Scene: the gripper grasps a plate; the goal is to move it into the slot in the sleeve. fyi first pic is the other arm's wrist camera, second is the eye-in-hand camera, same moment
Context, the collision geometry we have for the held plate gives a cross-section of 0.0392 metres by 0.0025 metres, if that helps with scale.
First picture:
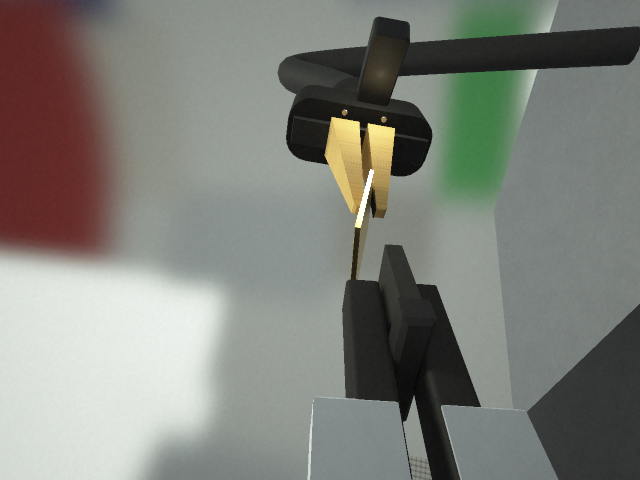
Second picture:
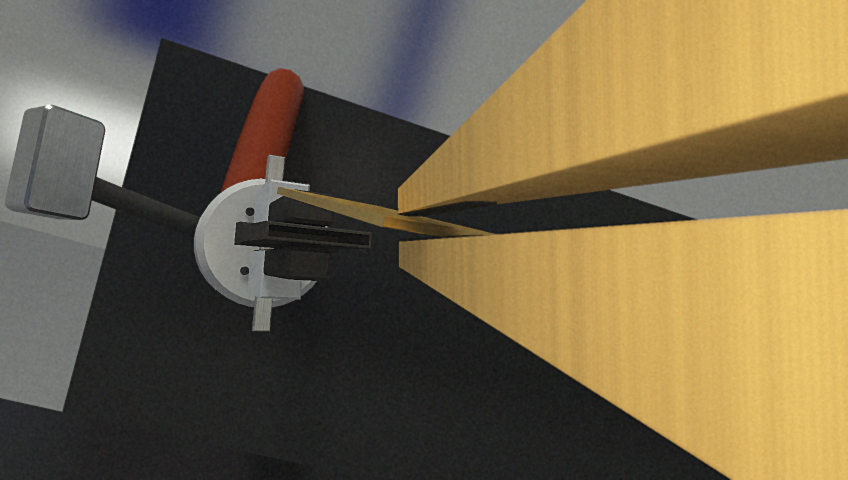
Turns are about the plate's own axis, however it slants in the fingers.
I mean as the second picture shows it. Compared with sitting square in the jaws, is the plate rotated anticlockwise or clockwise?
clockwise
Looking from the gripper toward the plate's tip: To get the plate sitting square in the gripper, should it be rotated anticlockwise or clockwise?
anticlockwise
